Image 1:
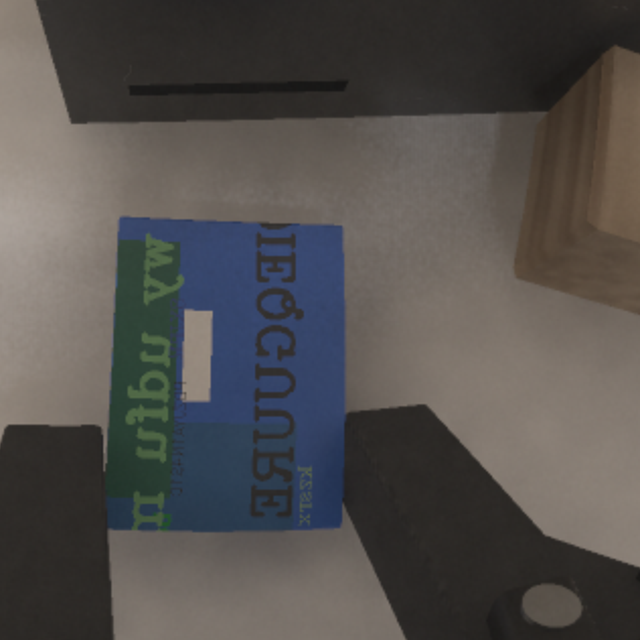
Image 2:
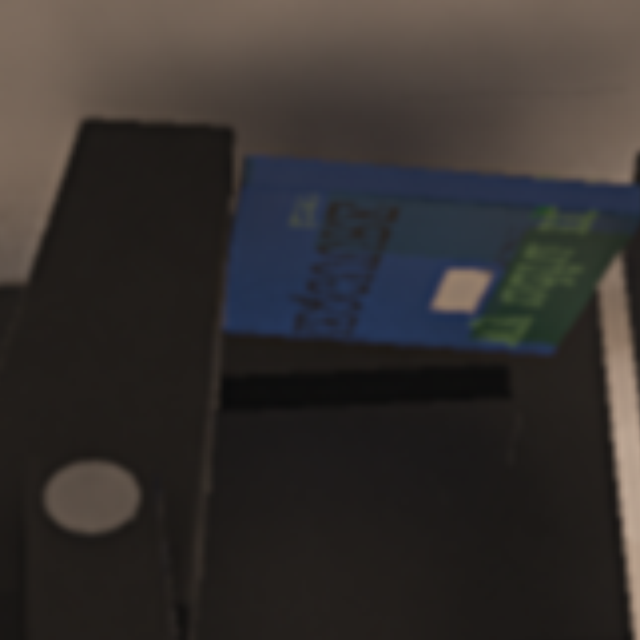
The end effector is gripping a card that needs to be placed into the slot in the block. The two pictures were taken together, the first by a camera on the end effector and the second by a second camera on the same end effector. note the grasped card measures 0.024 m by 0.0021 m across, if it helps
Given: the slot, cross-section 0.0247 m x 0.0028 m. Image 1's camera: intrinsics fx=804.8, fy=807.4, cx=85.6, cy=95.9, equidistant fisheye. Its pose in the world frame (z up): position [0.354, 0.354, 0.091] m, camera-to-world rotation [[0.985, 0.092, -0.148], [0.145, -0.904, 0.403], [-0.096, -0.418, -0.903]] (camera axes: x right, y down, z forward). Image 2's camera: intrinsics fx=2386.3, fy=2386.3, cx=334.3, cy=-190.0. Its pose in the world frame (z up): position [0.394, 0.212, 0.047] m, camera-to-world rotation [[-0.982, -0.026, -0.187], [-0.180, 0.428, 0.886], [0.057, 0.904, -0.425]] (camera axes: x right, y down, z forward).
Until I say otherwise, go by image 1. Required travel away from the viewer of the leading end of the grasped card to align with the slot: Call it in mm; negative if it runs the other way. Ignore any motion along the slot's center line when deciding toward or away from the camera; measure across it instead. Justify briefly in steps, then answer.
Image 1: leading end at (232, 223), slot at (239, 88)
Image 2: leading end at (384, 328), slot at (351, 388)
Let g be the gap along the axis, d the offset away from image 1's camera, and s the offset to the right in image 1
s ≈ -1.6 mm
In image 1 it looks 14.2 mm out along the axis: 0.91 g + 0.42 d = 14.2
In image 2 it looks 4.6 mm out along the axis: 0.21 g + 0.88 d - 0.42 s = 4.6
Solving: g = 15.2 mm, d = 0.8 mm
Answer: -0.8
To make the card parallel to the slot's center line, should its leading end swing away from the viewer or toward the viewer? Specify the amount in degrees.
Away, 2°
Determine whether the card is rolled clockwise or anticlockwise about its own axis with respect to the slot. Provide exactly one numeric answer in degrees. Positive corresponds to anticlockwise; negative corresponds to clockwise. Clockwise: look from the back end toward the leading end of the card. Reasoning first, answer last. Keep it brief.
Across its leading end, its midline runs from (118, 218) to (339, 227)
Matched to the slot, that would run from (119, 221) to (342, 224)
So it's rolled about 6° clockwise
Answer: -6
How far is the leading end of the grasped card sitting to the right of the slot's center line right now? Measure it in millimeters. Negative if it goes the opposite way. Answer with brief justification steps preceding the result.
Leading end at (232, 223), slot at (239, 88)
Gap along the axis ≈ 15.3 mm
Pushed straight in, it lands at (225, 92)
Its miss has a component of 13.9 px to the left
Scale that way ≈ 8.87 px/mm
Offset = 13.9 / 8.87 = 1.6 mm
Answer: -1.6
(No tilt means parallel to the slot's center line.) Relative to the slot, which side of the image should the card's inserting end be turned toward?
Left
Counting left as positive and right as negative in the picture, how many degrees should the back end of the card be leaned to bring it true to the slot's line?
-2°
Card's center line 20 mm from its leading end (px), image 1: (228, 414)
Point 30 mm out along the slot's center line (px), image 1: (251, 361)
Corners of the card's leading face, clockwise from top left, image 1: (119, 215), (342, 224), (337, 229), (118, 220)
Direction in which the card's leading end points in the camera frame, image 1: [0.06, -0.92, 0.39]
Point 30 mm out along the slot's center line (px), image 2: (379, 291)
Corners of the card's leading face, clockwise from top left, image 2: (217, 301), (551, 325), (551, 354), (215, 330)
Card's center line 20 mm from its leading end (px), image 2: (419, 245)
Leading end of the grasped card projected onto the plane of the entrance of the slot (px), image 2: (369, 374)
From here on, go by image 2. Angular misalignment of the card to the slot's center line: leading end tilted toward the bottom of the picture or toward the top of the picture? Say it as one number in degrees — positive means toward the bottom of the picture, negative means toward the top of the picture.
2
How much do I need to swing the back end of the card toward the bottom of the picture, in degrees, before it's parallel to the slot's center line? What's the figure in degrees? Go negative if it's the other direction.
2
